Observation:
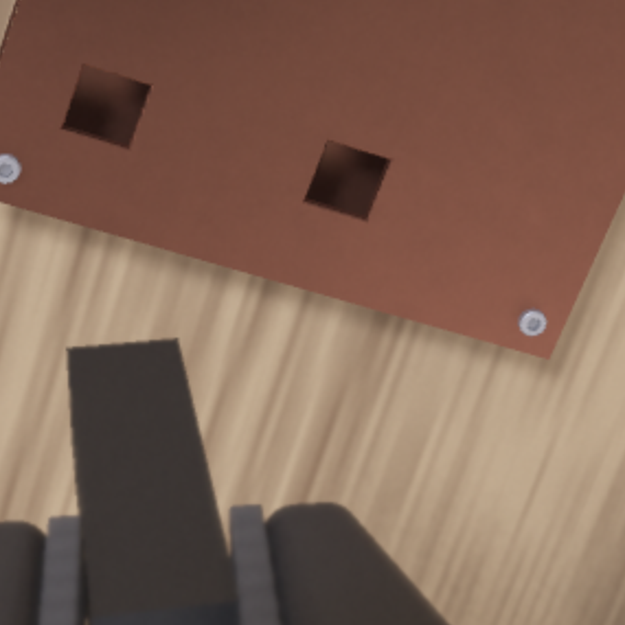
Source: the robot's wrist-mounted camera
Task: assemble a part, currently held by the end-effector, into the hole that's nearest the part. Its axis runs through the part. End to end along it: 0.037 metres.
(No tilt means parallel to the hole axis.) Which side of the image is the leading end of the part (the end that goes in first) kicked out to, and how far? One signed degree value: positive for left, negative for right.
3°

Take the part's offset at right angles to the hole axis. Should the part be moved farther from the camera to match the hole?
Yes

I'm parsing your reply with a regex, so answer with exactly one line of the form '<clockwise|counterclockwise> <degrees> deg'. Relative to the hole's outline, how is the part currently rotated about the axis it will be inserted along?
counterclockwise 21 deg

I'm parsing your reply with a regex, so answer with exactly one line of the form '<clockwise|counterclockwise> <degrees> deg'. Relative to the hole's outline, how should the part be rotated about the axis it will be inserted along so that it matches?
clockwise 21 deg
